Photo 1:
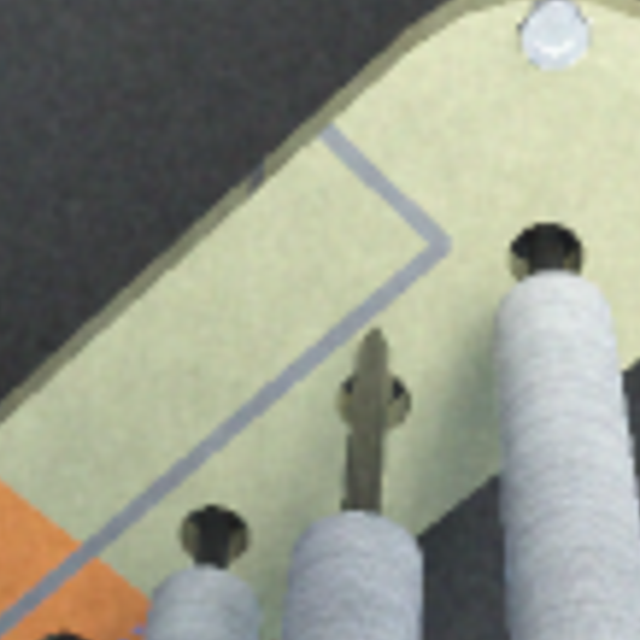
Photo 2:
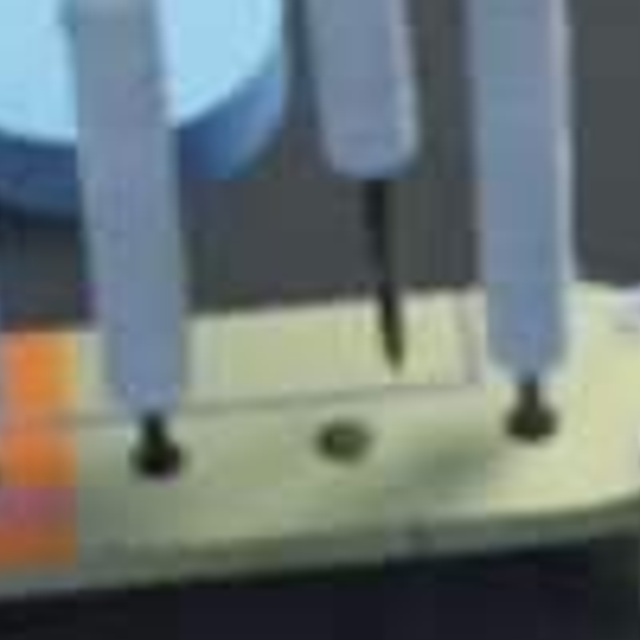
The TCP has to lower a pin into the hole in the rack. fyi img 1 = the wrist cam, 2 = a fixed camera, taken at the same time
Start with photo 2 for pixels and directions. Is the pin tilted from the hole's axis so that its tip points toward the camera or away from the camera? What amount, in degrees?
0 degrees
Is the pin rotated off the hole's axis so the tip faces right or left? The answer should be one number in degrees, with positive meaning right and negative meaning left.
2
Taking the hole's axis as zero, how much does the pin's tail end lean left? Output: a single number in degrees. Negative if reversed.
2
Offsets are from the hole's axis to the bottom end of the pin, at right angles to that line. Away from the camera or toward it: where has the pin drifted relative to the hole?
Away from it
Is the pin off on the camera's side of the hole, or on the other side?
the other side
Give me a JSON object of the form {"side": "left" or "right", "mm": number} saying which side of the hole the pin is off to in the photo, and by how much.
{"side": "right", "mm": 5}
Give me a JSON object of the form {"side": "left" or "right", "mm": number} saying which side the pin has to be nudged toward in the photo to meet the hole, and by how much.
{"side": "left", "mm": 5}
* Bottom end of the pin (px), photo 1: (375, 326)
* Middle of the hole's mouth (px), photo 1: (373, 402)
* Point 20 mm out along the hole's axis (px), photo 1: (369, 552)
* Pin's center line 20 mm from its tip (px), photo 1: (363, 482)
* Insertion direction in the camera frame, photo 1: [-0.03, -0.60, 0.80]
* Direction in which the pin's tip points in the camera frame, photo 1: [0.00, -0.62, 0.78]
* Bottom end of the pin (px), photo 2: (397, 375)
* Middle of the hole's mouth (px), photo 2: (344, 441)
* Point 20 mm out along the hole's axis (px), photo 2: (333, 284)
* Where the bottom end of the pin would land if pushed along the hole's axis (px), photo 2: (398, 394)
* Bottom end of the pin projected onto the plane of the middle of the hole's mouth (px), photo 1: (376, 310)
